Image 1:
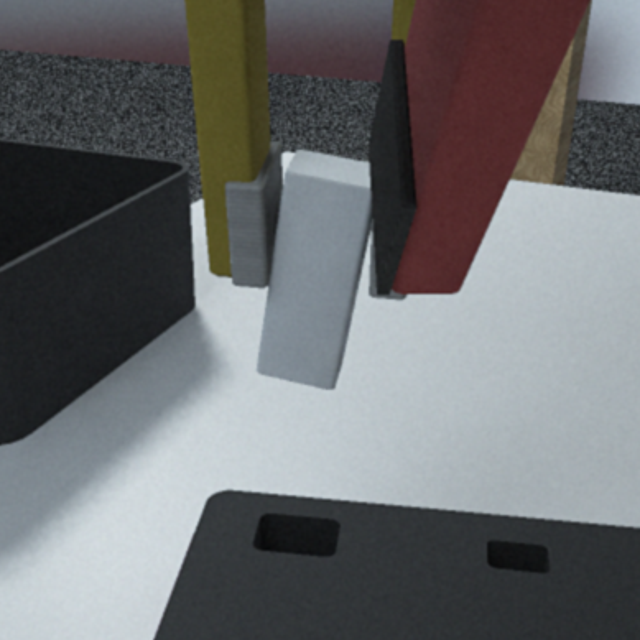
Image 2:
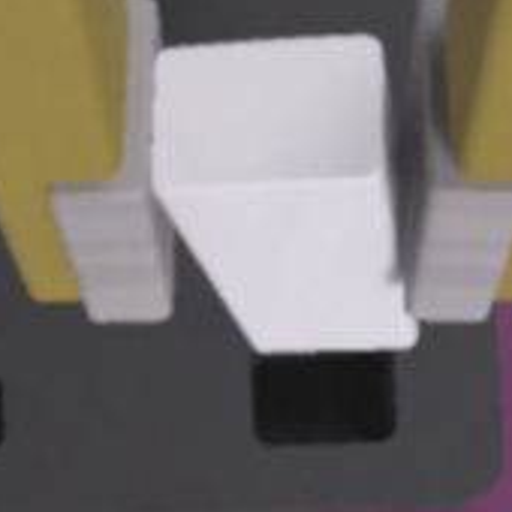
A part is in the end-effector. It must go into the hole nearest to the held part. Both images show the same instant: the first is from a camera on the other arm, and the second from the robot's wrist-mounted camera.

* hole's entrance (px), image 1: [296, 534]
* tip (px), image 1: [299, 367]
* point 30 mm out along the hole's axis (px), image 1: [298, 426]
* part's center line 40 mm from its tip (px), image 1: [331, 191]
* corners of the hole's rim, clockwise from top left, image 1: [261, 512], [341, 519], [335, 558], [250, 549]
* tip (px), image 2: [333, 294]
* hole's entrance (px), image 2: [323, 390]
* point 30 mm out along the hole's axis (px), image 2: [333, 347]
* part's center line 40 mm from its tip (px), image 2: [273, 135]
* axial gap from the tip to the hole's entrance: 46.1 mm
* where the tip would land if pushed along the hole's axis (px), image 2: [319, 372]
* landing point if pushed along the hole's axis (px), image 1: [297, 541]
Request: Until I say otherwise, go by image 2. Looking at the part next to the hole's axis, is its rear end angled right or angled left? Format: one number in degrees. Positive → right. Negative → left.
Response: -8.8
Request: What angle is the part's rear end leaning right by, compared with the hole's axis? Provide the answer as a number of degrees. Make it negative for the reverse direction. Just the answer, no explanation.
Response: -8.8
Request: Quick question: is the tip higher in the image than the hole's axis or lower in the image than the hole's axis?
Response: higher
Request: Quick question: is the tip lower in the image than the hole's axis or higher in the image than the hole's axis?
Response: higher
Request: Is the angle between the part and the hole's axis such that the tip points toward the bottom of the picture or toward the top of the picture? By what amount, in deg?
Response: down, 4.4°
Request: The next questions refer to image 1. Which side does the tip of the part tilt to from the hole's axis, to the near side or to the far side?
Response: far side
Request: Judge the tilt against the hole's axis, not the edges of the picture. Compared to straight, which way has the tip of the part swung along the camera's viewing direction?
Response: Away from the camera
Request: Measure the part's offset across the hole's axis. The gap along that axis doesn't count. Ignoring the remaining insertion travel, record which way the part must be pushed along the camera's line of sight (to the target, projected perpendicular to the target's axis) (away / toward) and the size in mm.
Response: Away, 2.6 mm
